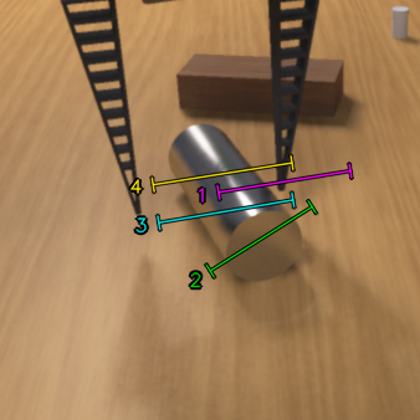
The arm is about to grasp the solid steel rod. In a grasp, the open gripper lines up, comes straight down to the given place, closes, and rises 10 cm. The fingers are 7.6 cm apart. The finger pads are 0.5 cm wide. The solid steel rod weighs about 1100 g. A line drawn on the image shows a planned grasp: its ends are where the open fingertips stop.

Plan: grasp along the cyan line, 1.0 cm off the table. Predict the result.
It's held firmly, and lifts cleanly.
